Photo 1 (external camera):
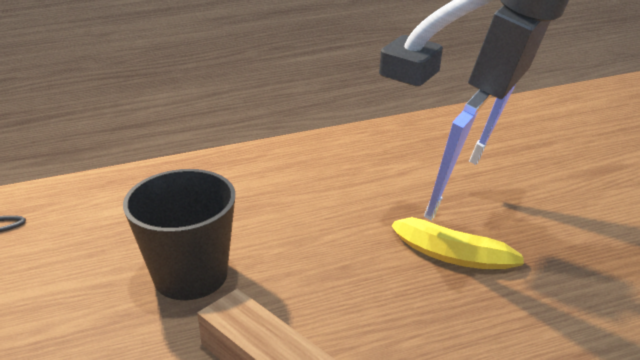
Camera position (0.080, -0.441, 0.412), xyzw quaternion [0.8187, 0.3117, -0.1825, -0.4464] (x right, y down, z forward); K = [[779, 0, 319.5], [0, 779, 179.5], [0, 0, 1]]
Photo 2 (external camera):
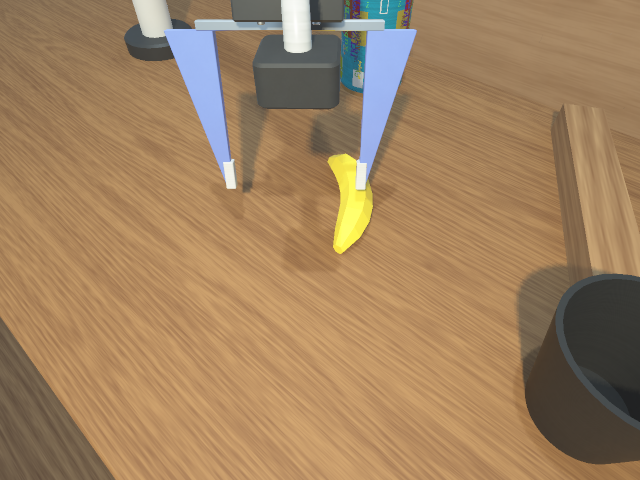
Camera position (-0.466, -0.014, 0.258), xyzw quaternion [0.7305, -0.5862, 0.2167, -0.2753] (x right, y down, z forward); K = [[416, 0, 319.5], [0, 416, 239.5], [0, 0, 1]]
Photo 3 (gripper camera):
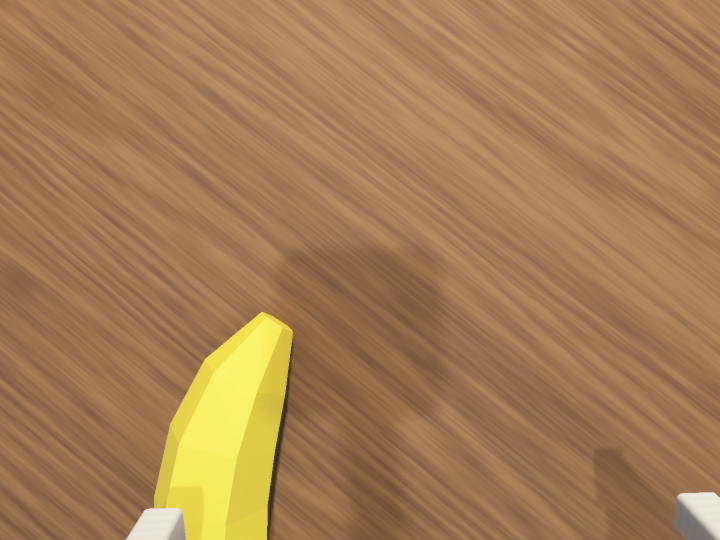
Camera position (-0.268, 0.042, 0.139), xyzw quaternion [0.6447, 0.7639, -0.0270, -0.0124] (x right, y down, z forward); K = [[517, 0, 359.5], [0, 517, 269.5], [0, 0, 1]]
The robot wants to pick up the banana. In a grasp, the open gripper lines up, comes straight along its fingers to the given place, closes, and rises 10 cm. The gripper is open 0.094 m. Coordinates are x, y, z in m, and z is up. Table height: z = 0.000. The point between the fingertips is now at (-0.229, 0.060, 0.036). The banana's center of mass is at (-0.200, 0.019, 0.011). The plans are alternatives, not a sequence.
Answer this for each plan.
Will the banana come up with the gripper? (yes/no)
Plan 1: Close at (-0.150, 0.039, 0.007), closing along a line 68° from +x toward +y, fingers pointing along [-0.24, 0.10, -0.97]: no
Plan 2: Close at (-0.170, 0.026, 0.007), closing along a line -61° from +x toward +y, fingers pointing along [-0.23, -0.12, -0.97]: yes
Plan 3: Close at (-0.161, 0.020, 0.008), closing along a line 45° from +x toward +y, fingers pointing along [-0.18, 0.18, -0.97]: no
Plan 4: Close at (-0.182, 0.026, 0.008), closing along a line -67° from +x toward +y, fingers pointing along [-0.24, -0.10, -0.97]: yes
